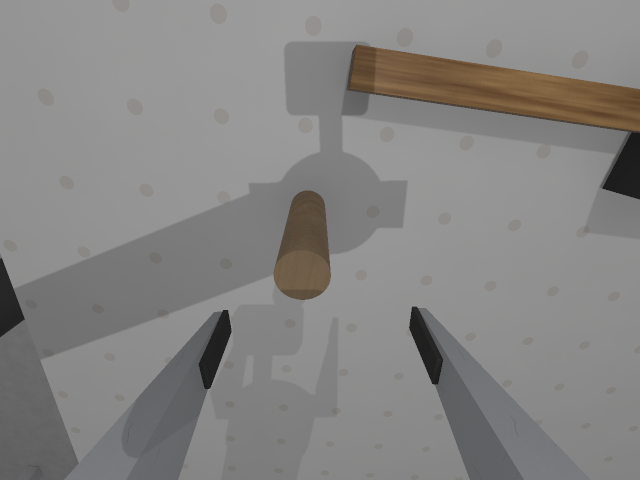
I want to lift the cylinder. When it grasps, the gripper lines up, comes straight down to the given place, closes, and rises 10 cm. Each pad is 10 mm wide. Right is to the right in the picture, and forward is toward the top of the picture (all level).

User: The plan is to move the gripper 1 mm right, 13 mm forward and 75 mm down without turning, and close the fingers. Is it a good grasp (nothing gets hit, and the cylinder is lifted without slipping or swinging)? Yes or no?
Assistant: No
